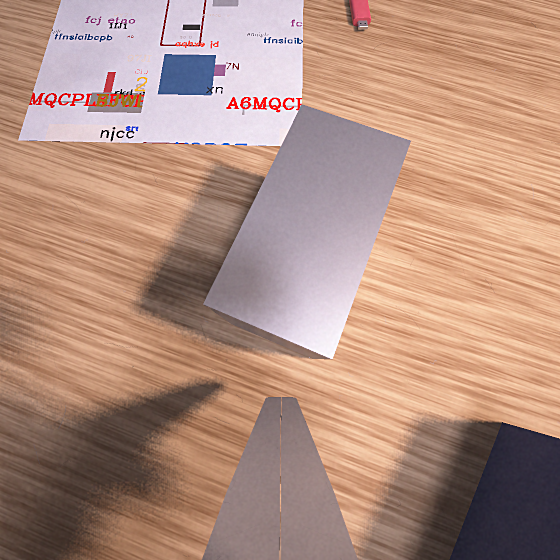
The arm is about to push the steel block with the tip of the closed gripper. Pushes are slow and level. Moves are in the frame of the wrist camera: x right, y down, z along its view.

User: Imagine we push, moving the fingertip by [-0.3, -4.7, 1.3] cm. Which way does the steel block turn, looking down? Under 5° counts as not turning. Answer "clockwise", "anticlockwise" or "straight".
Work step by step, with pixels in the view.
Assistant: The push goes from [281, 400] to [274, 290].
In the view, it goes mostly up.
The center of mass is at [308, 246]. Projected to the push's height, it's at [310, 236].
The push's line passes left of the center of mass.
Pushing up, left of the center of mass, turns it clockwise.
Answer: clockwise

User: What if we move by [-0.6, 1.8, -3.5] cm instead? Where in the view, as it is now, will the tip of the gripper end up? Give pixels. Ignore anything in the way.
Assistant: [262, 503]

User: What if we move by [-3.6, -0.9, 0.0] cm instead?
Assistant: [197, 379]

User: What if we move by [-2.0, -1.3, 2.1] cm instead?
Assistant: [240, 357]
